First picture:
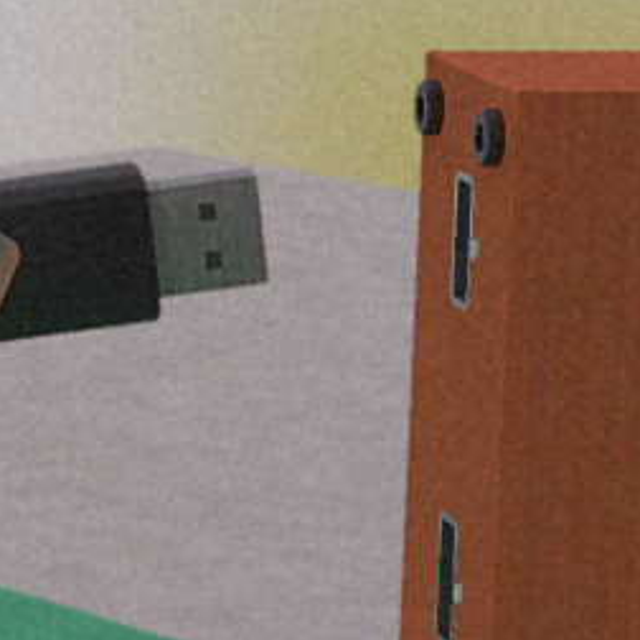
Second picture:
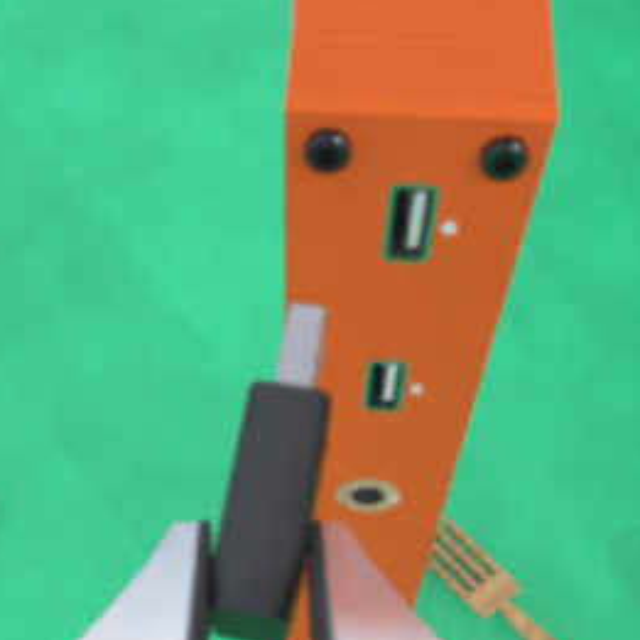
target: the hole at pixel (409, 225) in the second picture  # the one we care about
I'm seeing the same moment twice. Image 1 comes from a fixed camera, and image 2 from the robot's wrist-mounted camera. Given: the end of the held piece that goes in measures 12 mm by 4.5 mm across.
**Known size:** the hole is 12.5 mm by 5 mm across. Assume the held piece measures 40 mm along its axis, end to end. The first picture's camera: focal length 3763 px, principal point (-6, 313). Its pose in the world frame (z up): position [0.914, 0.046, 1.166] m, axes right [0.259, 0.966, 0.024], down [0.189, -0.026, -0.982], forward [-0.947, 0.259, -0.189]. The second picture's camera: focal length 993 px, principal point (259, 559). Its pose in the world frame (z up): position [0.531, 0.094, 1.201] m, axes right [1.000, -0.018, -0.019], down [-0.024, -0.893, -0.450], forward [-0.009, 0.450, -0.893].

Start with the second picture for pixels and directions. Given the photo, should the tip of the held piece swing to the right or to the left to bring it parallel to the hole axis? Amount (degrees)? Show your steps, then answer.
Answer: Tip at (307, 329)
30 mm back along its center line: (264, 546)
If it were straight, that would be at (292, 533)
The difference has a component of 29.6 px to the left
At about 8.45 px/mm, that's 29.6 / 8.45 = 3.5 mm
Its rear end leans asin(3.5 / 30) = 7° that way, so its tip points to the right
Answer: left, 7°
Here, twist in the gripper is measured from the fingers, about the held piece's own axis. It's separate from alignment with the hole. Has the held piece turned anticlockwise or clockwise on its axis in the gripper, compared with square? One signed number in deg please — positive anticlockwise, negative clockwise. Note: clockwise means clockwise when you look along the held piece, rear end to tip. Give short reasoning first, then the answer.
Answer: Across its tip, its midline runs from (290, 327) to (324, 332)
Square in the fingers, that would run from (290, 326) to (324, 332)
So it's rolled about 1° anticlockwise
Answer: 1
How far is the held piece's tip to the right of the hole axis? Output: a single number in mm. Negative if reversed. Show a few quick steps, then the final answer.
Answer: Tip at (307, 329), hole at (409, 225)
Gap along the axis ≈ 18.6 mm
Pushed straight in, it lands at (315, 223)
Its miss has a component of 94.4 px to the left
Scale that way ≈ 7.33 px/mm
Offset = 94.4 / 7.33 = 12.9 mm
Answer: -12.9
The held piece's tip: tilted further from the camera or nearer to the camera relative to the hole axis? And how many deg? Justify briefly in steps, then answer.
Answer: Tip at (307, 329)
30 mm back along its center line: (264, 546)
If it were straight, that would be at (292, 533)
The difference has a component of 17.8 px further from the camera
At about 3.99 px/mm, that's 17.8 / 3.99 = 4.5 mm
Its rear end leans asin(4.5 / 30) = 9° that way, so its tip points nearer to the camera
Answer: nearer, 9°
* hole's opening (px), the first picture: (462, 240)
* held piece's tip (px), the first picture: (260, 224)
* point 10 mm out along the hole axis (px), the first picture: (369, 240)
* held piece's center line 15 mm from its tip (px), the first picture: (122, 243)
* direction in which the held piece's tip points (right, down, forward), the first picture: [0.99, -0.14, 0.03]
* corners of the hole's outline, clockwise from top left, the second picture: (396, 188), (434, 189), (422, 258), (386, 257)
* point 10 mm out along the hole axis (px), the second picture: (408, 281)
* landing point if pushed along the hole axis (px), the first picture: (428, 224)
